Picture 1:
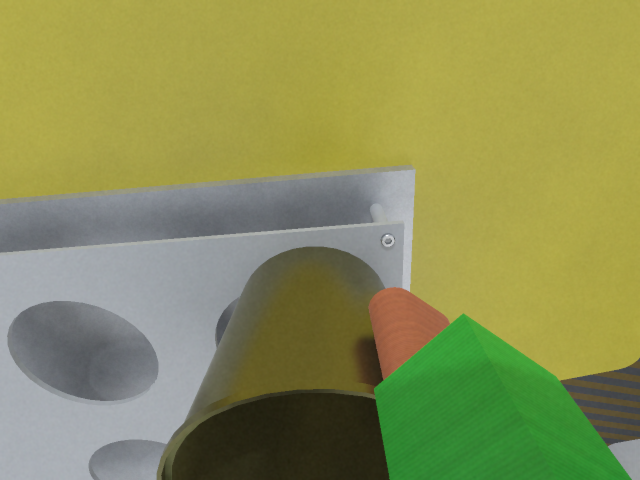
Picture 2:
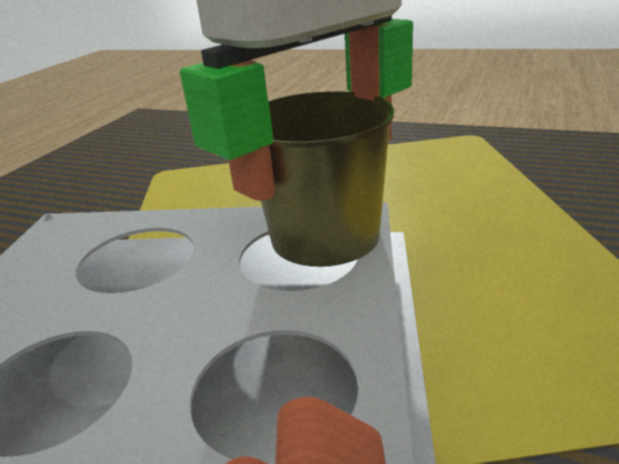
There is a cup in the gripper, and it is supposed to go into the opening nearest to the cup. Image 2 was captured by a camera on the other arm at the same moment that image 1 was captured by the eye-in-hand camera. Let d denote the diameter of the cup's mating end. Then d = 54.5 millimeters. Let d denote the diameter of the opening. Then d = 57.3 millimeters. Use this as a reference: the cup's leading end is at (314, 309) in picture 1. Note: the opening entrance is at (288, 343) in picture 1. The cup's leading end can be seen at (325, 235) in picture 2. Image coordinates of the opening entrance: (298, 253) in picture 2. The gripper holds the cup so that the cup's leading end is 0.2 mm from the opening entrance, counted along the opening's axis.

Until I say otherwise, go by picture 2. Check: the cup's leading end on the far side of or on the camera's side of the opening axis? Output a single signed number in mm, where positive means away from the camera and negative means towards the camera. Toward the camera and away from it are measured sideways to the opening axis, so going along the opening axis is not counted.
14.0
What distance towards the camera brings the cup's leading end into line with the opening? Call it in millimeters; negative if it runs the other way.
14.0
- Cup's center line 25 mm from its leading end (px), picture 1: (315, 361)
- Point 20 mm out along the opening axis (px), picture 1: (284, 385)
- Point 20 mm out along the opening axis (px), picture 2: (294, 217)
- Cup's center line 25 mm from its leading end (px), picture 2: (321, 191)
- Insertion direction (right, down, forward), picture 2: [0.08, 0.86, 0.51]
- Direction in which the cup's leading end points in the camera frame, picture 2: [0.08, 0.86, 0.51]
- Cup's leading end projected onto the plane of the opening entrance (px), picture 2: (325, 235)
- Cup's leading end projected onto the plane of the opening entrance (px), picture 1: (314, 309)
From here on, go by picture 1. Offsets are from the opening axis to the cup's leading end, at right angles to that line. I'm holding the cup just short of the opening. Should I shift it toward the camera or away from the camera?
I should shift it away from the camera.
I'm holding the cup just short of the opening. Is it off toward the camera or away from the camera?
It's off toward the camera.
